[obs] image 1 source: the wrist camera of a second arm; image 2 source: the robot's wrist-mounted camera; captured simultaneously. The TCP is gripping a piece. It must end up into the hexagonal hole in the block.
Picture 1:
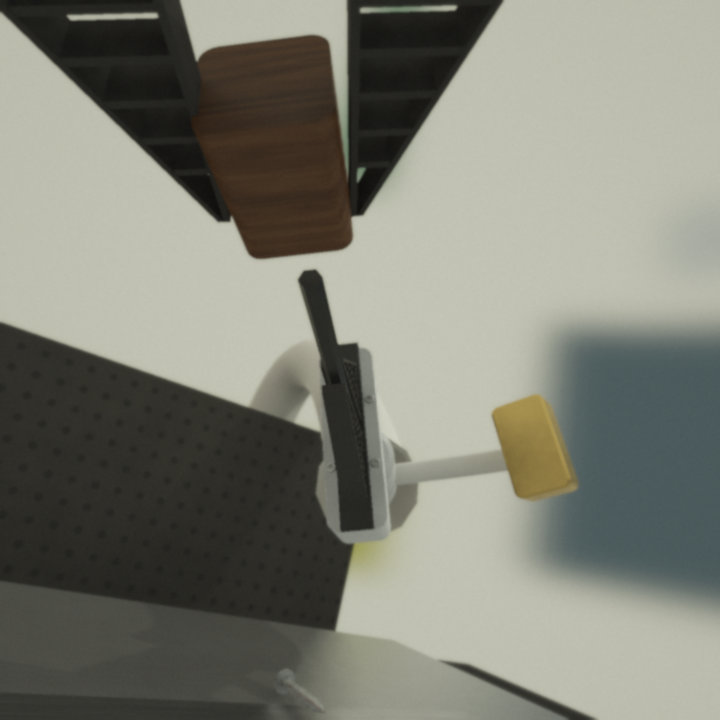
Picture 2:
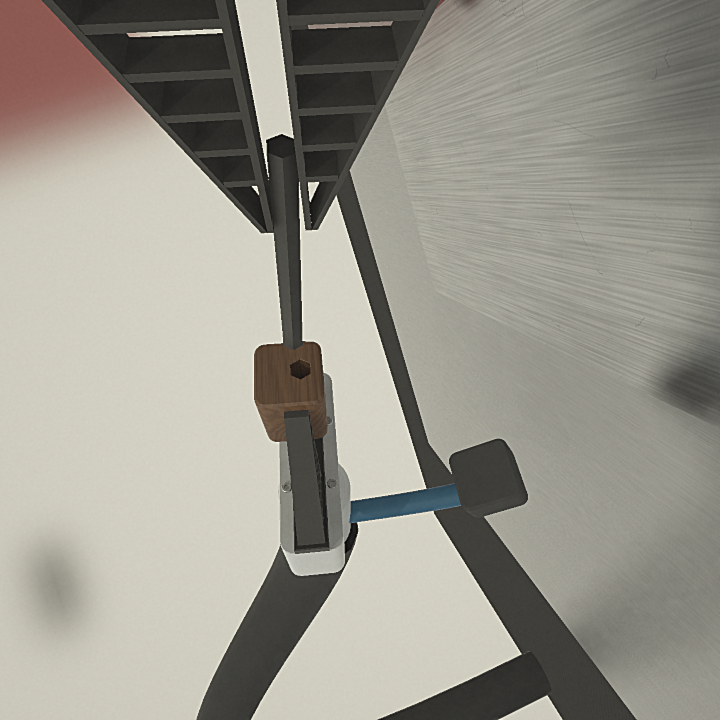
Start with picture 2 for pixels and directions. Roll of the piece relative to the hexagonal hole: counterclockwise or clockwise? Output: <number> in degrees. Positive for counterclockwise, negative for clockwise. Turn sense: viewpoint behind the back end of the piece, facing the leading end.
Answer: 0
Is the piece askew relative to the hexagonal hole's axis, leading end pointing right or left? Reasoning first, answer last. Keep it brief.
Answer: Leading end at [293, 340]
50 mm back along its center line: [287, 241]
If it were straight, that would be at [275, 241]
The difference has a component of 12.3 px right
At about 3.94 px/mm, that's 12.3 / 3.94 = 3.1 mm
Its back end leans asin(3.1 / 50) = 4° that way, so its leading end points left
=> Left
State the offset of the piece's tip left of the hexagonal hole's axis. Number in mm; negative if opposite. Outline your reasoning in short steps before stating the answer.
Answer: Leading end at [293, 340], hexagonal hole at [300, 369]
Gap along the axis ≈ 21.2 mm
Pushed straight in, it lands at [298, 369]
Its miss has a component of 2.1 px left
Scale that way ≈ 2.68 px/mm
Offset = 2.1 / 2.68 = 0.8 mm
=> +0.8
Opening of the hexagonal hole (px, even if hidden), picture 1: [295, 231]
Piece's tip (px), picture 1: [310, 278]
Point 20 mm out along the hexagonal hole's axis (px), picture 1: [309, 278]
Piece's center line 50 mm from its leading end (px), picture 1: [332, 363]
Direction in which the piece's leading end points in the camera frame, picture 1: [-0.08, -0.49, -0.87]
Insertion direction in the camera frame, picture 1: [-0.08, -0.44, -0.90]
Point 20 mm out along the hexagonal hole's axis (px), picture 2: [295, 342]
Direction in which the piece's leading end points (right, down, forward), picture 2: [-0.09, 0.47, 0.88]
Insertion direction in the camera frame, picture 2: [-0.03, 0.47, 0.88]
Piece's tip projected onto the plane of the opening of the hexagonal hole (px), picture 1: [295, 229]
